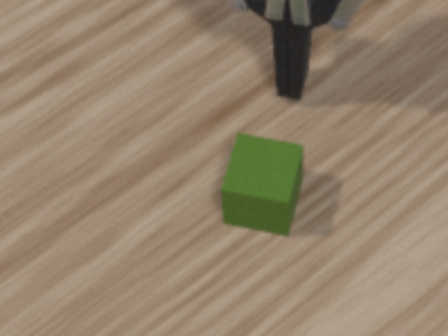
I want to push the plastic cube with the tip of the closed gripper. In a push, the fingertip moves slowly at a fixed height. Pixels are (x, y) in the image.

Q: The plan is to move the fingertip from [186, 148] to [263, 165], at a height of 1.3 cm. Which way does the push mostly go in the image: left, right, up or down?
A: right

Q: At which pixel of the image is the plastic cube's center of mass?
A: [263, 184]

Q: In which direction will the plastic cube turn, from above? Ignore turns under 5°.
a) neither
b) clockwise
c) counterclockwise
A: b
